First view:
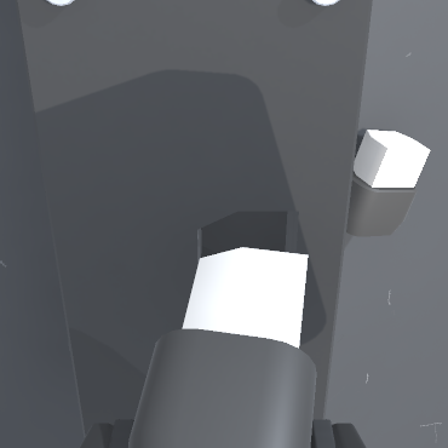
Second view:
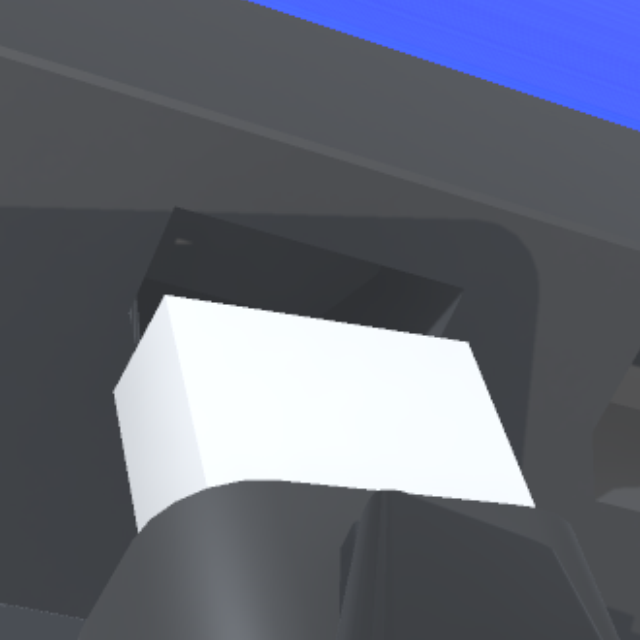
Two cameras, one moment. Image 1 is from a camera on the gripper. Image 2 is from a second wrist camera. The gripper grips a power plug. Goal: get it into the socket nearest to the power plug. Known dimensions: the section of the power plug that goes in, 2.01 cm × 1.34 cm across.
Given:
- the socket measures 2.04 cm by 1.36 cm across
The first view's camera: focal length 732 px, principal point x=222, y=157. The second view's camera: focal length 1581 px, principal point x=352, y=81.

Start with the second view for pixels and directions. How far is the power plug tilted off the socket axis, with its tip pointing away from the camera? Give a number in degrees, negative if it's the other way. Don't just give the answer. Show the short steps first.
If it were straight, the power plug would be seen about 37° from end-on
It's seen about 51° from end-on
Its rear end leans 51 - 37 = 14° farther from the camera, so its tip points closer to the camera
Final answer: -14

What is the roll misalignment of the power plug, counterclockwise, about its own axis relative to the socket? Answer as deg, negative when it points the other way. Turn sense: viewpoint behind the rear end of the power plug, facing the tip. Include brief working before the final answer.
Across its tip, its midline runs from x=121, y=372 to x=417, y=411
Matched to the socket, that would run from x=121, y=372 to x=417, y=411
So it's rolled about 0°
Final answer: 0

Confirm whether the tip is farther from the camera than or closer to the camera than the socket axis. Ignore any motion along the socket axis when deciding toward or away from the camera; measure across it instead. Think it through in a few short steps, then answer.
The second view: tip at x=276, y=393, socket at x=284, y=334
The first view: tip at x=252, y=298, socket at x=246, y=269
Let g be the gap along the axis, d the offset away from the second view's camera, and s the offset to the right in the second view
s ≈ -1.3 mm
In the second view it looks 3.3 mm out along the axis: 0.58 g + 0.81 d + 0.01 s = 3.3
In the first view it looks 0.6 mm across the axis (right is positive): -0.87 d + 0.49 s = 0.6
Solving: g = 7.7 mm, d = -1.4 mm
Final answer: closer

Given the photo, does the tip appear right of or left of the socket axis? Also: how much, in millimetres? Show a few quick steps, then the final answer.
Tip at x=276, y=393, socket at x=284, y=334
Gap along the axis ≈ 7.7 mm
Pushed straight in, it lands at x=261, y=321
Its miss has a component of 19.3 px left
Scale that way ≈ 15.39 px/mm
Offset = 19.3 / 15.39 = 1.3 mm
Final answer: 1.3 mm left

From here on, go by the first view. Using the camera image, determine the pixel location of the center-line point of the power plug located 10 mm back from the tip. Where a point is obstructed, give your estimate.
x=240, y=364

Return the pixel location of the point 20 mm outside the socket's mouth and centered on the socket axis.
x=251, y=382

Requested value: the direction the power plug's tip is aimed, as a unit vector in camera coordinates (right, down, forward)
[0.17, -0.66, 0.73]

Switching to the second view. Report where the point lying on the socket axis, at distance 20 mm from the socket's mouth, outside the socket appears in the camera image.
x=332, y=545

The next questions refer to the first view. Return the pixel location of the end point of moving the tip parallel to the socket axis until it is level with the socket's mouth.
x=250, y=259
